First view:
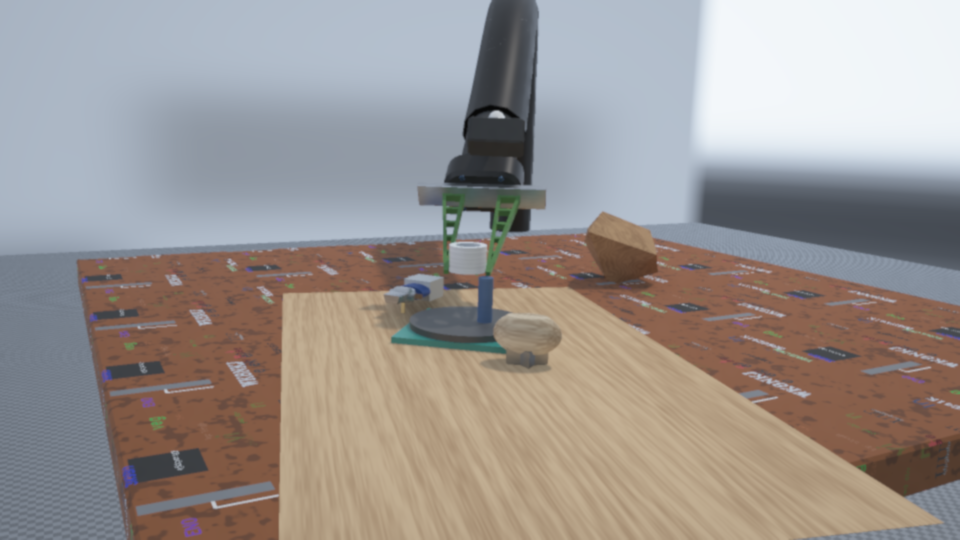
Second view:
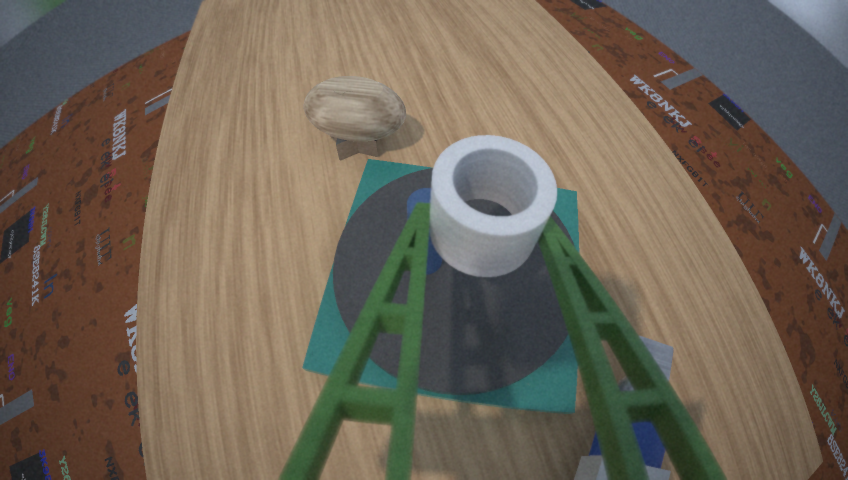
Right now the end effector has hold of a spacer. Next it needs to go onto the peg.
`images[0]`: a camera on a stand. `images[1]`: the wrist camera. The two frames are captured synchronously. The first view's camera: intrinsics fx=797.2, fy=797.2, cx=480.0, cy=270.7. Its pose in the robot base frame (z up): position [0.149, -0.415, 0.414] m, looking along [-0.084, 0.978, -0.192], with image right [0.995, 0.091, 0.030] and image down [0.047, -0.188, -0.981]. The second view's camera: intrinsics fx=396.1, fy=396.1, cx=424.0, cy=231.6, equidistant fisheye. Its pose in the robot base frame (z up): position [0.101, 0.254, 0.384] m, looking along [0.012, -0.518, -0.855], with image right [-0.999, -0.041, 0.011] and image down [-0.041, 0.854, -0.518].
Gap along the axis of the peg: 3 mm
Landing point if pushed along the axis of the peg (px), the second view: (481, 233)

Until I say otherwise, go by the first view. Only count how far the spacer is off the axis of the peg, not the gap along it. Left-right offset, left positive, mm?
14 mm

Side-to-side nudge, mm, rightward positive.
14 mm
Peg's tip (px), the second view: (427, 204)
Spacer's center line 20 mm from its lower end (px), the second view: (495, 182)
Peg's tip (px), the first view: (486, 277)
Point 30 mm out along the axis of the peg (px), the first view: (487, 239)
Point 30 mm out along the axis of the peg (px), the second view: (429, 128)
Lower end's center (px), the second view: (482, 228)
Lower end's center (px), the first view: (467, 271)
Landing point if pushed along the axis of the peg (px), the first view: (467, 274)
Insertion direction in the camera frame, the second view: [-0.01, 0.52, 0.86]

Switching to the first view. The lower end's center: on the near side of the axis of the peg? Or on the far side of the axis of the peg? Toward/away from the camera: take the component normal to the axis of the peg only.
Far side

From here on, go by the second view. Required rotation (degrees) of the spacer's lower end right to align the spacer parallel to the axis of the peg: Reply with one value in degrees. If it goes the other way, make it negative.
0
